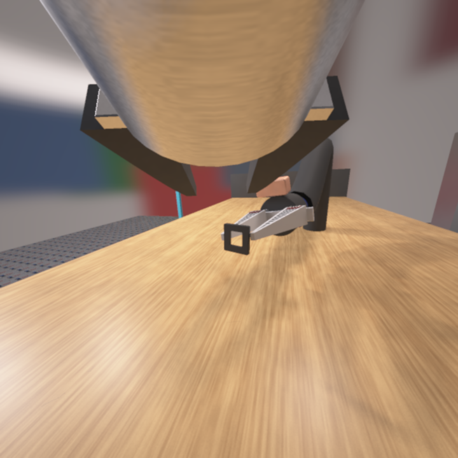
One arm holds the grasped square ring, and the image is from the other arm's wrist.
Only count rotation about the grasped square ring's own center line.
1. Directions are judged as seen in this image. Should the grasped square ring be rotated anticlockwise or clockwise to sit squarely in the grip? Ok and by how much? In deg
anticlockwise, 9°
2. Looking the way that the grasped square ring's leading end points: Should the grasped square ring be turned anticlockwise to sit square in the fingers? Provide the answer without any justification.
no
